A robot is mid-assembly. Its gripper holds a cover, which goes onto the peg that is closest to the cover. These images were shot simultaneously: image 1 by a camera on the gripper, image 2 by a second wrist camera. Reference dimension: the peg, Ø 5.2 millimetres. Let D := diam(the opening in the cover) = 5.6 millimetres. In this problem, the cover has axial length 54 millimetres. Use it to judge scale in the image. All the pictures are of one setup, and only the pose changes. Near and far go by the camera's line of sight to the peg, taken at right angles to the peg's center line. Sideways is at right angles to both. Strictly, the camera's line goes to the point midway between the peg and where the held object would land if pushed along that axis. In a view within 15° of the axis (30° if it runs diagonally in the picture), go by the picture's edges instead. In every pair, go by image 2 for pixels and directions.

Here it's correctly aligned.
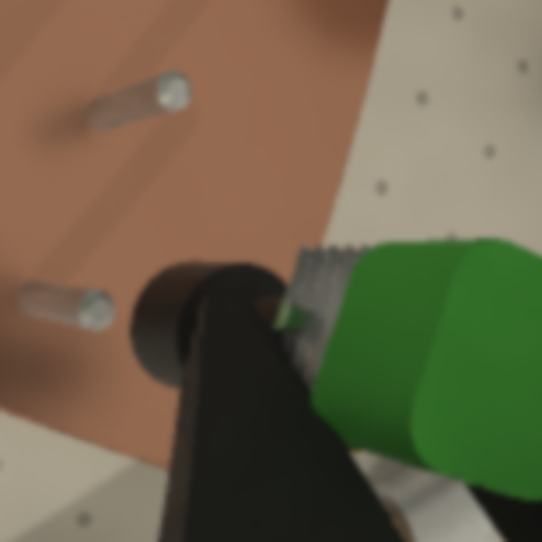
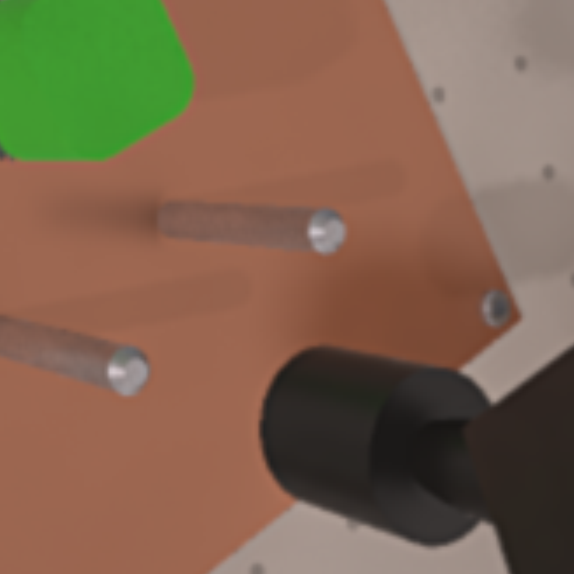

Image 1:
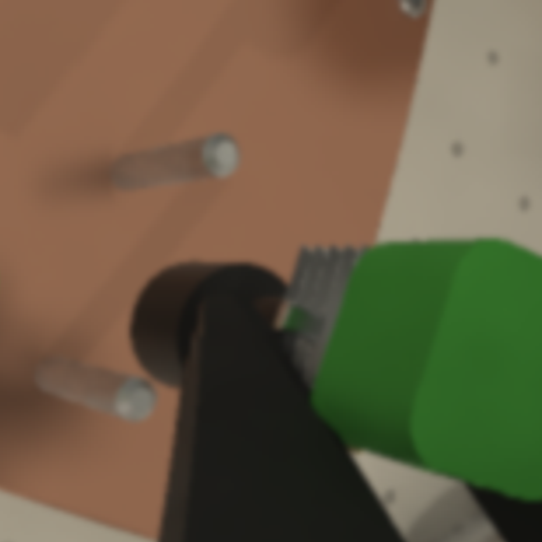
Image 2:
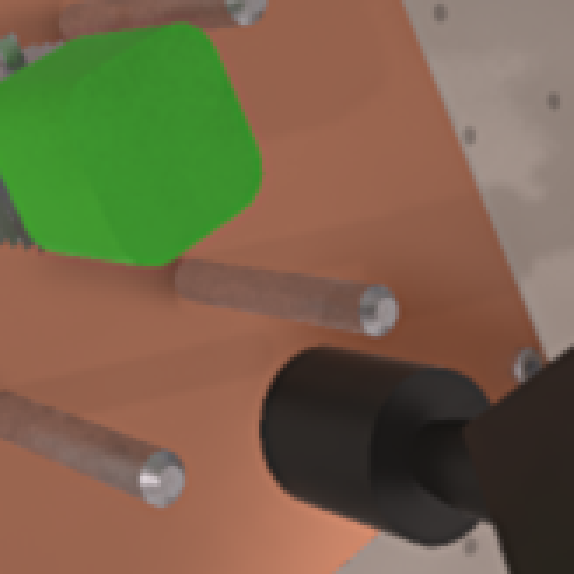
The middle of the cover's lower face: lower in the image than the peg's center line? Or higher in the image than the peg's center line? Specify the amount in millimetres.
higher, 8.9 mm

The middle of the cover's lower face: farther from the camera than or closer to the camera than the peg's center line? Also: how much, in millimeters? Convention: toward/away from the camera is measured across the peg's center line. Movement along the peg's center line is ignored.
farther, 2.9 mm

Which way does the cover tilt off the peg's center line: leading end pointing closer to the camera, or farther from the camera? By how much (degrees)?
farther, 2 degrees

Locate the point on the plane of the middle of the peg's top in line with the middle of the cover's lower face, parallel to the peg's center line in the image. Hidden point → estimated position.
[221, 395]

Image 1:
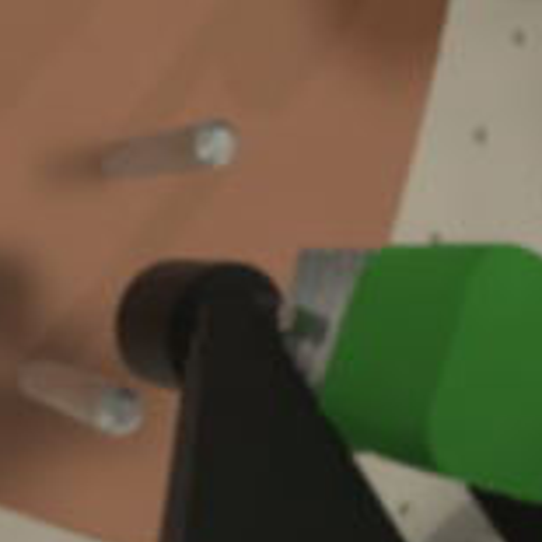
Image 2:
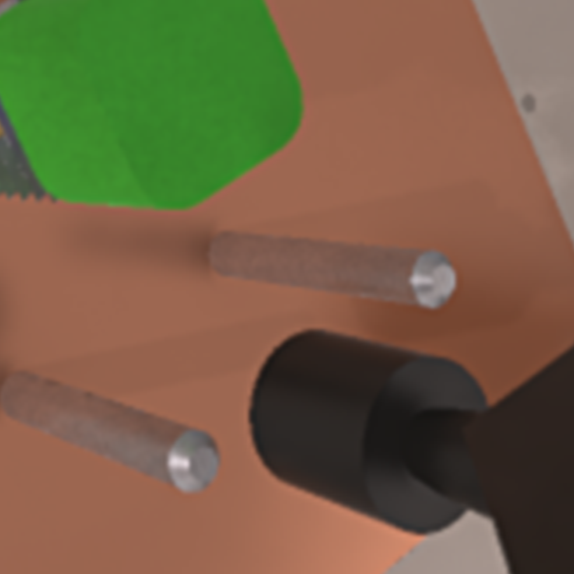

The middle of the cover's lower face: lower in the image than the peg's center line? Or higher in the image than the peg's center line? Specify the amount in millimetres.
higher, 7.2 mm

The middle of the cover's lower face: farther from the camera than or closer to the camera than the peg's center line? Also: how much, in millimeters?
farther, 7.5 mm

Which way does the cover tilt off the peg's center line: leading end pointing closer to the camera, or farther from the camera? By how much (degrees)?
closer, 2 degrees

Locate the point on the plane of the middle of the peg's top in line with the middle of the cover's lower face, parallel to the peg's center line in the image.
[292, 402]
